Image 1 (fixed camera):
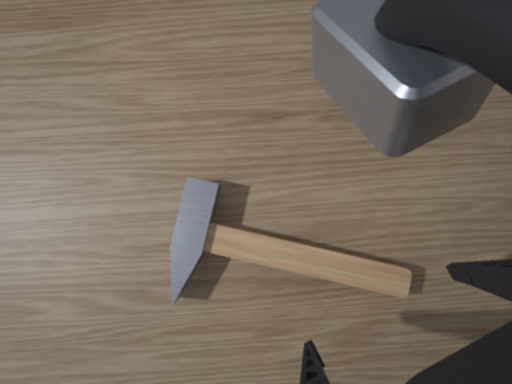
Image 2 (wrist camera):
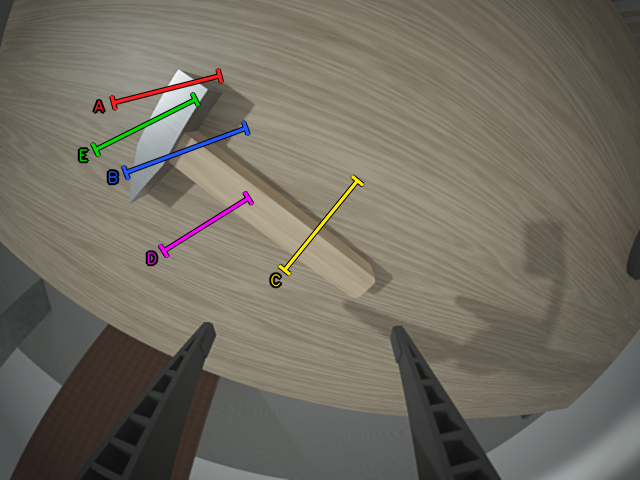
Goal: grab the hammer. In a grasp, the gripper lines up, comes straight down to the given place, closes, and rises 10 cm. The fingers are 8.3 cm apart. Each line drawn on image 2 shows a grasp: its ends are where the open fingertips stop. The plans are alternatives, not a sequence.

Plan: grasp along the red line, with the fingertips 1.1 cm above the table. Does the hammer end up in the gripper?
No.

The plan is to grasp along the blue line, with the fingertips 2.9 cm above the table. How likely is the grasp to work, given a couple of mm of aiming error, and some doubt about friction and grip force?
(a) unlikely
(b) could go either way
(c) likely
a
